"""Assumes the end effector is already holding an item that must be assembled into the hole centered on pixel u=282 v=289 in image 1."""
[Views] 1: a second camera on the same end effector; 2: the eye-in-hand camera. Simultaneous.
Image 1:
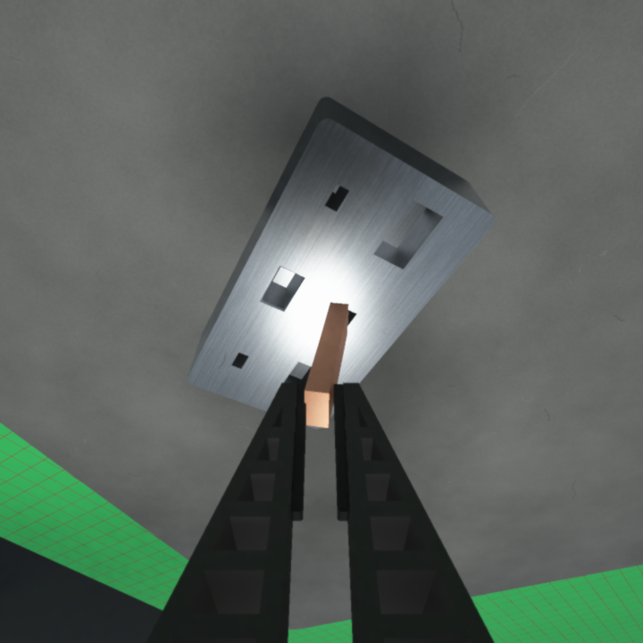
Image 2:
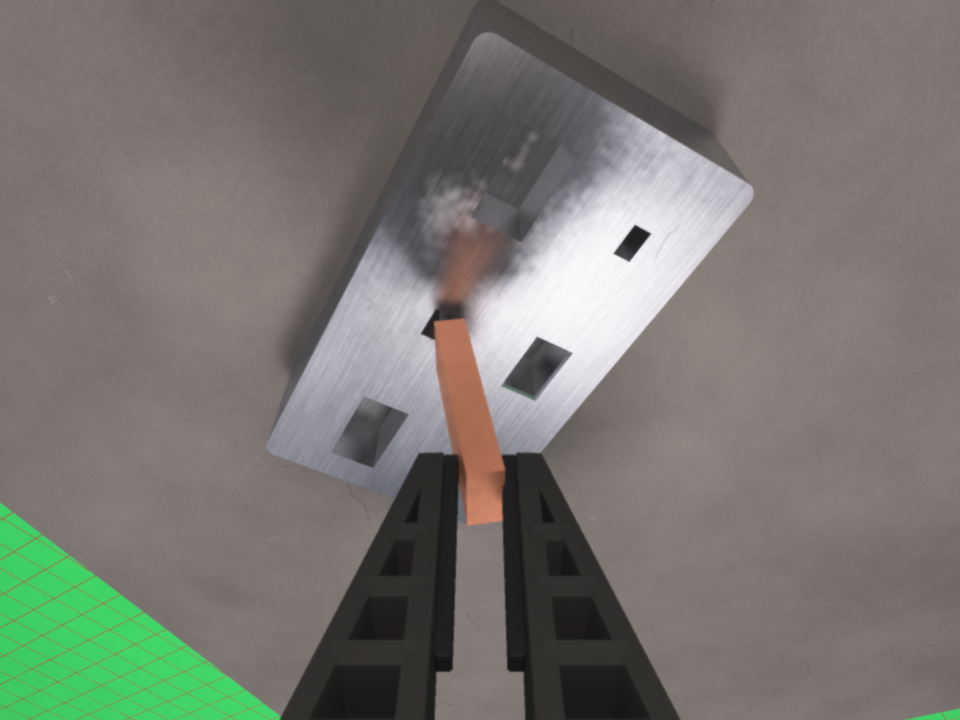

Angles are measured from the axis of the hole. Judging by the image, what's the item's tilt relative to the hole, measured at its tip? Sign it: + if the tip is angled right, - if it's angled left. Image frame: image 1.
10°
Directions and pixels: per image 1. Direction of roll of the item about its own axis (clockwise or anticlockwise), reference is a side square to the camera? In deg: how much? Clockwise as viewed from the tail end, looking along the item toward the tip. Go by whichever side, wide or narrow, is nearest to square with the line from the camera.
anticlockwise, 10°
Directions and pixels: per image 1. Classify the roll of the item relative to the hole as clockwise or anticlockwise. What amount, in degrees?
anticlockwise, 29°
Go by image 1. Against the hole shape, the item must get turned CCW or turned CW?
CW
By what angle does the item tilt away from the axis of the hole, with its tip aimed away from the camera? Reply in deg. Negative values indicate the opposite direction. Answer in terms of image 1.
1
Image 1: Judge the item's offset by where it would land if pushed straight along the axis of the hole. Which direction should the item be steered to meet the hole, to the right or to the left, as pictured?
It should be steered to the left.
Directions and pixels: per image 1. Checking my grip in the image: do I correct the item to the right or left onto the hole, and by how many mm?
Left, 18 mm
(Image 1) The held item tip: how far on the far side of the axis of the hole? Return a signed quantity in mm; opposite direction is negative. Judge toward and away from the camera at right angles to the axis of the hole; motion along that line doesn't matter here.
8
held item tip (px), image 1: (338, 318)
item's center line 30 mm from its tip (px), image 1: (322, 384)
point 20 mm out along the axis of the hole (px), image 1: (277, 330)
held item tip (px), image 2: (450, 344)
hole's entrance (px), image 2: (536, 369)
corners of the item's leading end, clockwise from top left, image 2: (434, 321), (464, 318), (465, 366), (436, 369)
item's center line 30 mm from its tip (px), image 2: (475, 456)
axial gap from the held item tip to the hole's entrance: 3 mm
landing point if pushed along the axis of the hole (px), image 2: (450, 335)
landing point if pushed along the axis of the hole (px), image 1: (338, 312)
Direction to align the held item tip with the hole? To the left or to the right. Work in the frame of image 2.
right
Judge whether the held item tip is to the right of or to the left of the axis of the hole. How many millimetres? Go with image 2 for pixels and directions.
left, 17 mm
